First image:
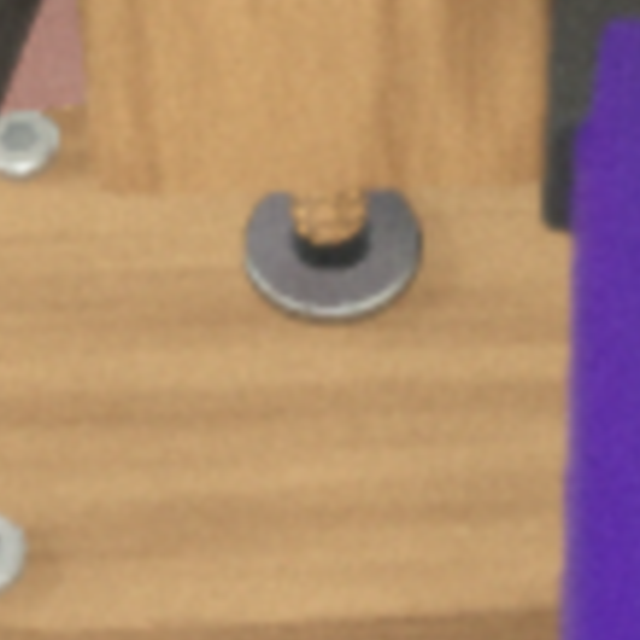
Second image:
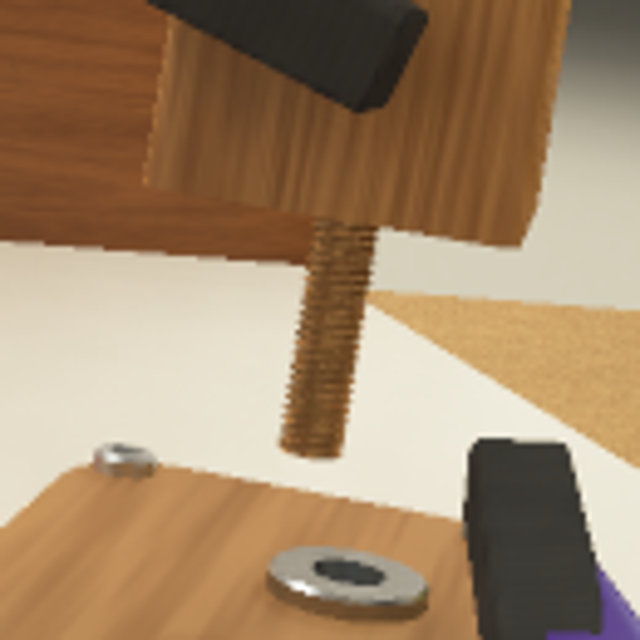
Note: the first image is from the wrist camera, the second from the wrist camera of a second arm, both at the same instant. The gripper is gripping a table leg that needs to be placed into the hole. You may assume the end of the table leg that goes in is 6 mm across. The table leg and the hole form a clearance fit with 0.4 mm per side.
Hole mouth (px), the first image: (332, 236)
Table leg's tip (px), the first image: (329, 212)
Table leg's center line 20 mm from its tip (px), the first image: (322, 44)
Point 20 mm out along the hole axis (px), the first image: (325, 80)
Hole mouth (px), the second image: (349, 572)
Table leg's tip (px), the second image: (309, 451)
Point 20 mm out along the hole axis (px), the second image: (385, 354)
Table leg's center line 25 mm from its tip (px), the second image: (355, 171)
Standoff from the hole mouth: 10 mm
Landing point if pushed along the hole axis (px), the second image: (292, 561)
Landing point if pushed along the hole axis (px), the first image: (332, 289)
